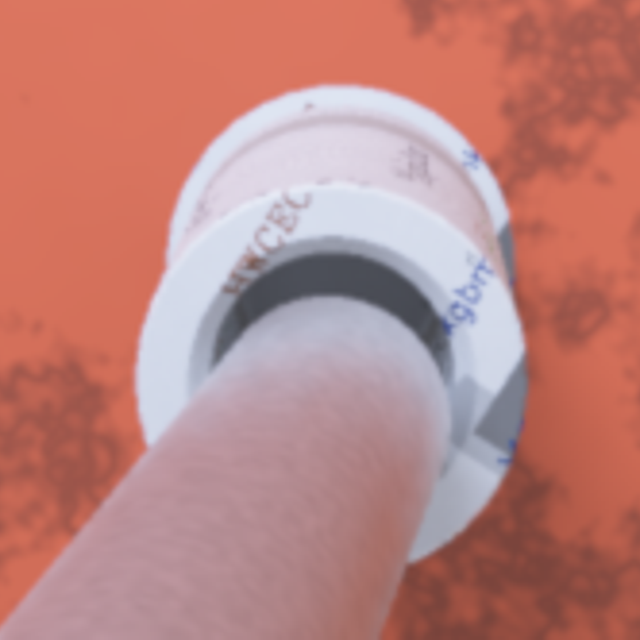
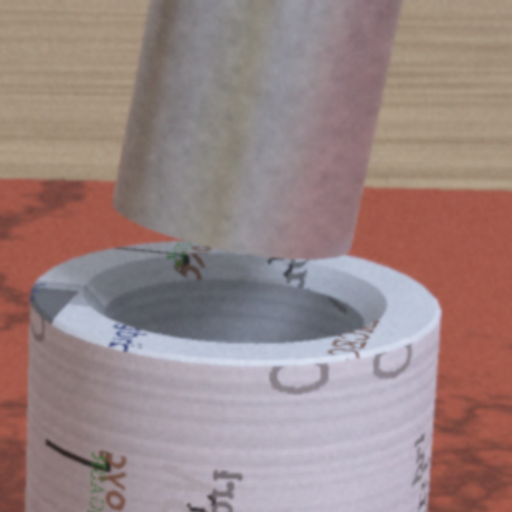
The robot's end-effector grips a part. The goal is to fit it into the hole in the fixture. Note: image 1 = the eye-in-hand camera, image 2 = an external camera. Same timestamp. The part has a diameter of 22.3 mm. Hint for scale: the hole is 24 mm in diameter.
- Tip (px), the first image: (331, 417)
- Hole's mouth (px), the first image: (332, 381)
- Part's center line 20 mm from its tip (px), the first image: (288, 492)
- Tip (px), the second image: (231, 224)
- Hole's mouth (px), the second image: (235, 296)
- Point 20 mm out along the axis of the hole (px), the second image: (244, 82)
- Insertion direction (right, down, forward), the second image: [-0.03, 0.94, 0.34]
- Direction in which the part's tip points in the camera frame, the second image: [-0.18, 0.94, 0.29]
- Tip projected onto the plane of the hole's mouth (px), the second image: (228, 292)
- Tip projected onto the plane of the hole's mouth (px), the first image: (333, 395)

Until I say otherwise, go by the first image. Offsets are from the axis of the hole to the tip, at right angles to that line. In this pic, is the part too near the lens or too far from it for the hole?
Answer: Too far

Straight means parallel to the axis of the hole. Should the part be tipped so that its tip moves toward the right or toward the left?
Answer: Its tip should move toward the left.

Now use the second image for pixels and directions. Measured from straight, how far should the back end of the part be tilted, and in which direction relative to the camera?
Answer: 3.3°, toward the camera
